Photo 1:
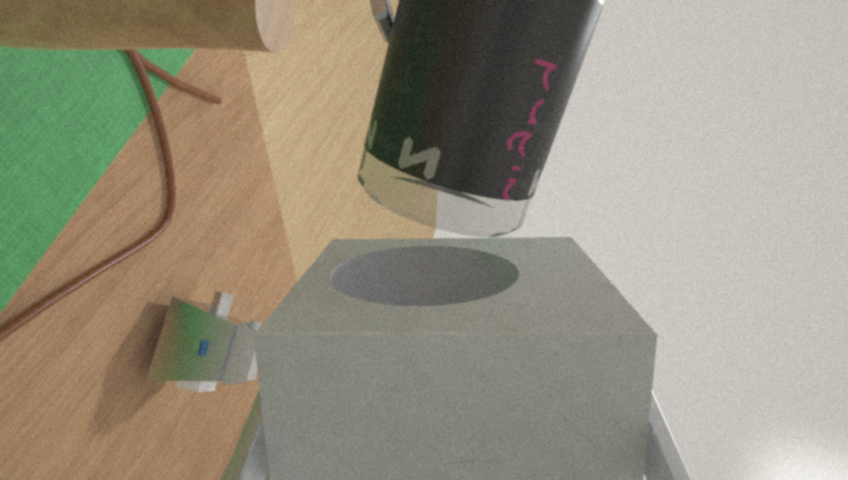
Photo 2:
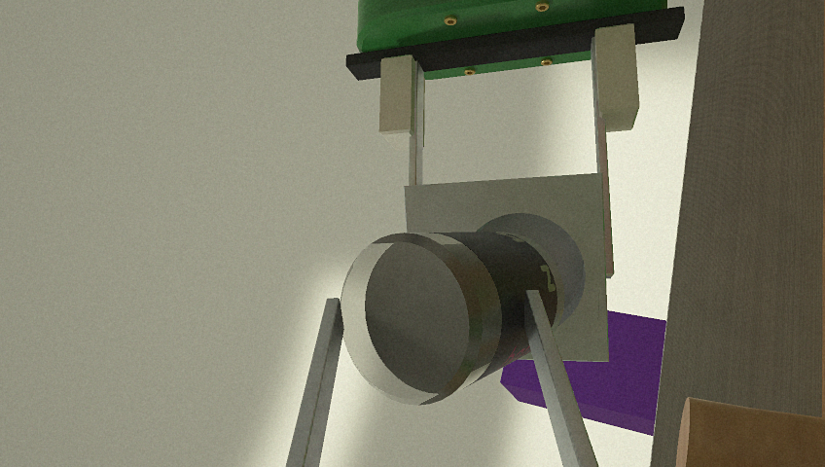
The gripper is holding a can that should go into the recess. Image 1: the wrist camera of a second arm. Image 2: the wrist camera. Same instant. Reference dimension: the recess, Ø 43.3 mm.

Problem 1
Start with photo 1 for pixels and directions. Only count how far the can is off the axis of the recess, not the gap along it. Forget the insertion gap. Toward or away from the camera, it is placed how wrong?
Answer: Too far away from the camera
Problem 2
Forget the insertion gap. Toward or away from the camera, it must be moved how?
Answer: Toward the camera
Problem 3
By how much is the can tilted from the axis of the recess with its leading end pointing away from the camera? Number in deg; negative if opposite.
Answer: 5.8
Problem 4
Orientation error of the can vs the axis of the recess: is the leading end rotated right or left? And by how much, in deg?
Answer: Left, 17.0 degrees
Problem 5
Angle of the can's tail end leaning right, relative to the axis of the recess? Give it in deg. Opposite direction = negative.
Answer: 17.0
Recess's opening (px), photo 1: [424, 271]
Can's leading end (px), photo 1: [438, 204]
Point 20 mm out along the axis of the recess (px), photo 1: [422, 185]
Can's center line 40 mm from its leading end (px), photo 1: [493, 23]
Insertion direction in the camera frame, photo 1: [0.02, 0.97, 0.26]
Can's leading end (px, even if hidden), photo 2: [506, 293]
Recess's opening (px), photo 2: [520, 275]
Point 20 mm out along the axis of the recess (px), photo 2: [515, 285]
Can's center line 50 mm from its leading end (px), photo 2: [423, 313]
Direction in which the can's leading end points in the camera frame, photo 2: [0.55, 0.00, 0.83]
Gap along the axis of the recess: 15.0 mm
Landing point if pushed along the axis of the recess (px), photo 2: [510, 284]
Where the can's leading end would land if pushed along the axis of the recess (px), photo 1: [439, 266]
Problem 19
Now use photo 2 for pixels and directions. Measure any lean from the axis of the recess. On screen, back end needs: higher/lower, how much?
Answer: Lower, 3.9°
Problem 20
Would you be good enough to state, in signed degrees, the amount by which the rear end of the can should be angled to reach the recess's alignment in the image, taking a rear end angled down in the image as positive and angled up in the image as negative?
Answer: +3.9°
